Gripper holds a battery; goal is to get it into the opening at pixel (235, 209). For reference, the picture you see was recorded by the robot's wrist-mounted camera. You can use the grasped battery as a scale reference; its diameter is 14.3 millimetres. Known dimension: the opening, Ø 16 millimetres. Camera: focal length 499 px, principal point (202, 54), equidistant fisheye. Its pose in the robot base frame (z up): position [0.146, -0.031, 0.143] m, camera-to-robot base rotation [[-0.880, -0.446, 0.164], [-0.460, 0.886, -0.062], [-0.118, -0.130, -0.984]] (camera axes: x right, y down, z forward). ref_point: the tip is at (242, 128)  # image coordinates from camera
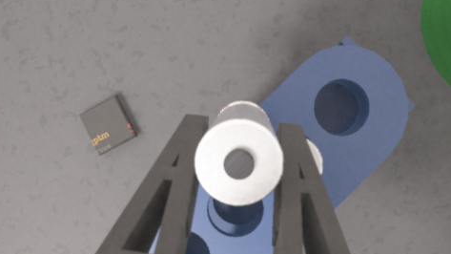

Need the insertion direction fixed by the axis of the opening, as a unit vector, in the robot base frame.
[0.00, 0.00, -1.00]
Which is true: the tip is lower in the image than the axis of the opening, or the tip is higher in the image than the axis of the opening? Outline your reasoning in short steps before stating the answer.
Tip at (242, 128), opening at (235, 209)
Gap along the axis ≈ 9.5 mm
Pushed straight in, it lands at (243, 127)
Its miss has a component of 82.2 px toward the top of the picture
Scale that way ≈ 3.56 px/mm
Offset = 82.2 / 3.56 = 23.1 mm
Answer: Higher
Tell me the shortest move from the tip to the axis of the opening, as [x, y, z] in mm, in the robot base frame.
[-8.7, 21.6, 0.0]
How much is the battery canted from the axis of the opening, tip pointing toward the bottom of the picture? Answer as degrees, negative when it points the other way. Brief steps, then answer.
Tip at (242, 128)
50 mm back along its center line: (239, 163)
If it were straight, that would be at (230, 133)
The difference has a component of 30.2 px toward the bottom of the picture
At about 6.23 px/mm, that's 30.2 / 6.23 = 4.8 mm
Its tail end leans asin(4.8 / 50) = 6° that way, so its tip points toward the top of the picture
Answer: -6
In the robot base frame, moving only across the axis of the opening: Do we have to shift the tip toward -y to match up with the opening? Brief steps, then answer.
Move to the right ≈ -2.3 mm, along [-0.89, -0.46, 0.00]
Move toward the bottom of the picture ≈ 23.1 mm, along [-0.46, 0.89, 0.00]
y: -2.3 × -0.46 + 23.1 × 0.89 = 21.6 mm
Answer: No
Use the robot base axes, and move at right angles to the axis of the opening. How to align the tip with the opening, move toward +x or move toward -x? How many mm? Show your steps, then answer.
Move to the right ≈ -2.3 mm, along [-0.89, -0.46, 0.00]
Move toward the bottom of the picture ≈ 23.1 mm, along [-0.46, 0.89, 0.00]
x: -2.3 × -0.89 + 23.1 × -0.46 = -8.6 mm
Answer: 8.6 mm -x
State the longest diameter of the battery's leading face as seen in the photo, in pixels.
55
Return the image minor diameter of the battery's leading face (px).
54
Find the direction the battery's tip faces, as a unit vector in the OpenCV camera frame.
[0.09, 0.03, 1.00]
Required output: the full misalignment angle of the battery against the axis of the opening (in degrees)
6
